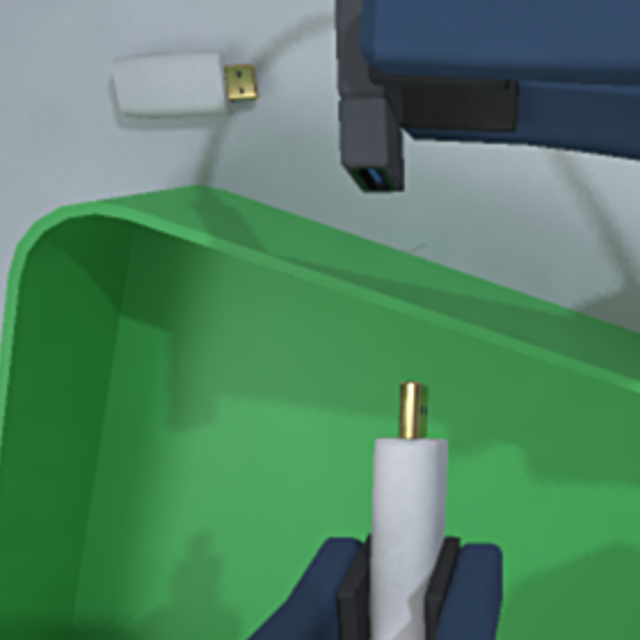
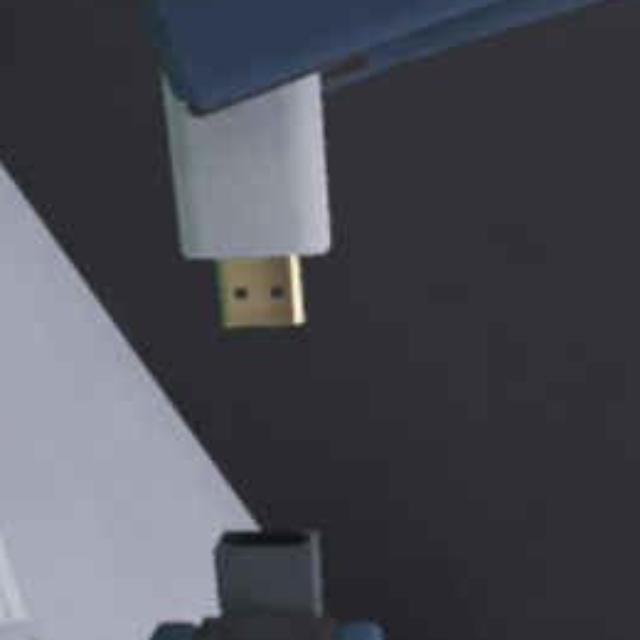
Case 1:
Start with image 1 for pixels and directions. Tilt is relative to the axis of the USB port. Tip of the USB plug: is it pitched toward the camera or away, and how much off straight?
Toward, 3.0°

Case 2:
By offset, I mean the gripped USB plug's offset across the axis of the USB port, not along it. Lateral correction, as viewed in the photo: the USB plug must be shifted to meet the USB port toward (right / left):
Left

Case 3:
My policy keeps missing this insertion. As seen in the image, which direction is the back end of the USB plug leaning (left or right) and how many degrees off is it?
Left, 4.0 degrees

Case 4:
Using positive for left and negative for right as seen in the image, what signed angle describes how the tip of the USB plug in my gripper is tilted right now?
-4.0°

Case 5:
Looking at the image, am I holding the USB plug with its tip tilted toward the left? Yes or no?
No

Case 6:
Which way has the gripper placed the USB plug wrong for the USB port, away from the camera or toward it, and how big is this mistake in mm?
Toward the camera, 3.0 mm.

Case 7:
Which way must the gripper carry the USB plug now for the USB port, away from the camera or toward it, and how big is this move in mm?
Away from the camera, 3.0 mm.
